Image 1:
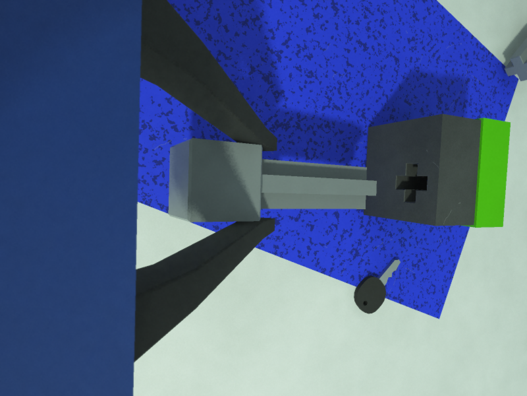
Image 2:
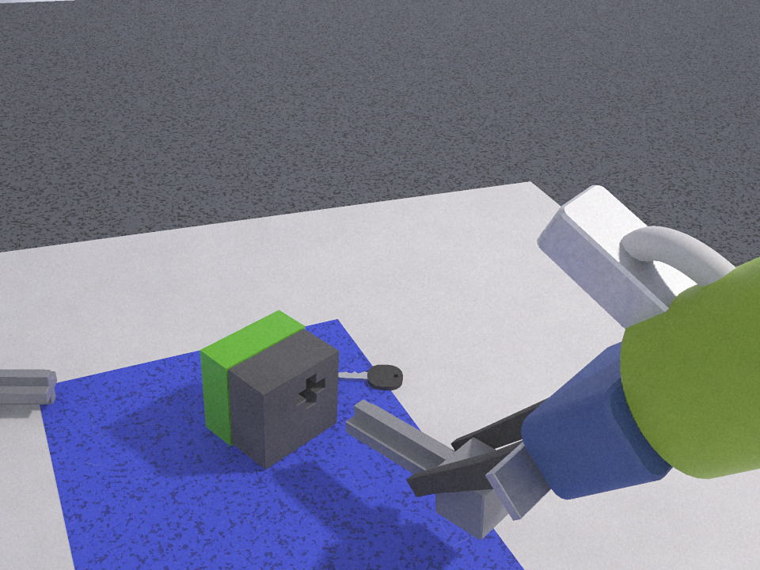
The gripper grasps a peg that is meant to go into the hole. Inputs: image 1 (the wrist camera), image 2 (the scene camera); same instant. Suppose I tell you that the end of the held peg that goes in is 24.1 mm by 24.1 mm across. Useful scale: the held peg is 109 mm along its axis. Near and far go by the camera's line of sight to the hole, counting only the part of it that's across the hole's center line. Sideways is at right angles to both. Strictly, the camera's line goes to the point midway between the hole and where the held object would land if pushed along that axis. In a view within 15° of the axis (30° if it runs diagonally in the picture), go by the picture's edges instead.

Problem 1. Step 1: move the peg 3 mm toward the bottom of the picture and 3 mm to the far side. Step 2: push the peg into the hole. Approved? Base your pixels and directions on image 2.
Not yet. That move goes the wrong way. Swing the peg's rear end 2.5 deg toward the bottom of the picture and 3.3 deg to the far side, pivoting on its leading end. Shift the peg 3 mm toward the bottom of the picture and 3 mm to the near side. Then guide it straight in.
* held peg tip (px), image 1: (361, 188)
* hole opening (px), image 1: (410, 182)
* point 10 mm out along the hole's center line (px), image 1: (398, 182)
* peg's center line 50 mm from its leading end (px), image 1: (290, 185)
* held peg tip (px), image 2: (358, 417)
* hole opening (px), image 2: (311, 391)
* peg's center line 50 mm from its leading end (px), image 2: (419, 453)
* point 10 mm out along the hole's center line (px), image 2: (322, 398)
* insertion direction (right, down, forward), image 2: [-0.73, -0.40, 0.55]
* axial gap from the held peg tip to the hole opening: 38 mm
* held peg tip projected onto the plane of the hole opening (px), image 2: (316, 388)
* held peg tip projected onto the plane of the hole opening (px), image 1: (409, 190)
